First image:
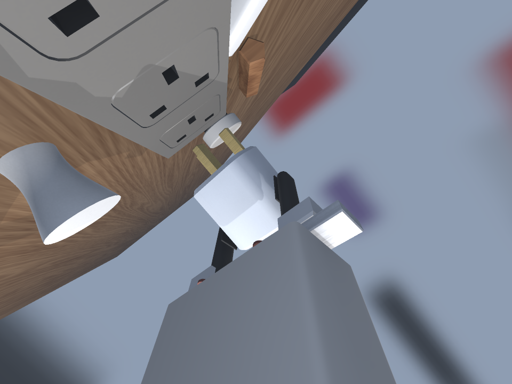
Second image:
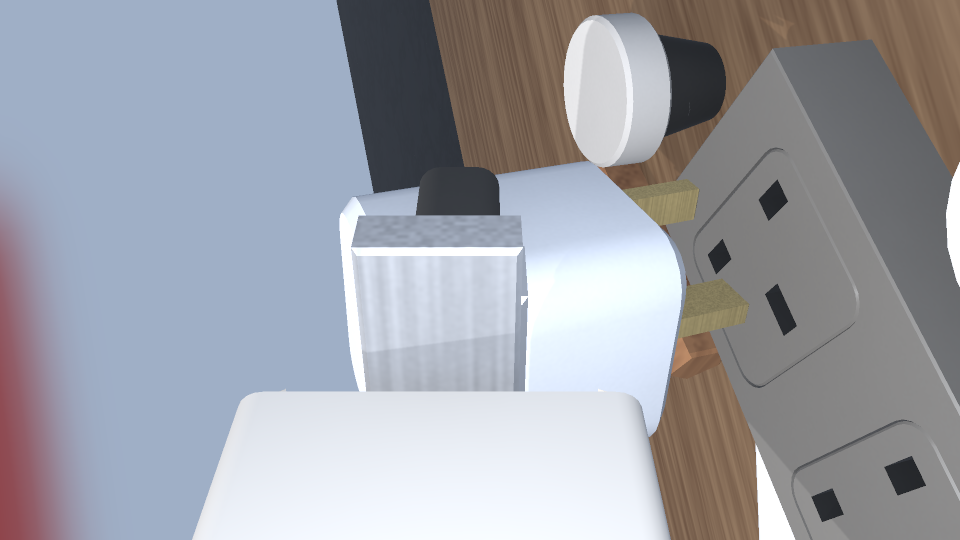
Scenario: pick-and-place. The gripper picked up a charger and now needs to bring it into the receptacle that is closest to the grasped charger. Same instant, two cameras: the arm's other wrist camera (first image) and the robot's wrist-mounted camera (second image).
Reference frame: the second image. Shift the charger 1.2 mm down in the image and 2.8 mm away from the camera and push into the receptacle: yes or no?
No. Turn the charger 30° clockwise, as seen from its back end. Then make that move, and guide it straight in.
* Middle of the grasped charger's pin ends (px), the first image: (204, 144)
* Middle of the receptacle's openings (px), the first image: (193, 123)
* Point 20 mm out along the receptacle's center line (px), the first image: (215, 150)
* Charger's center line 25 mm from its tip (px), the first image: (231, 176)
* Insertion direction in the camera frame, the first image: [-0.63, -0.77, -0.12]
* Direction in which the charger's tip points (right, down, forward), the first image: [-0.64, -0.77, -0.10]
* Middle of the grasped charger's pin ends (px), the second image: (711, 276)
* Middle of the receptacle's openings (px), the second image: (764, 273)
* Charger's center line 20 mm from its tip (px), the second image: (612, 297)
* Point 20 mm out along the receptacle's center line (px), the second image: (671, 291)
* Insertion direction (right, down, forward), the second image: [0.94, -0.15, 0.30]
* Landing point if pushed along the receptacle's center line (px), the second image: (771, 265)
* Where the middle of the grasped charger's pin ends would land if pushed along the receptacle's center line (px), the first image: (189, 126)
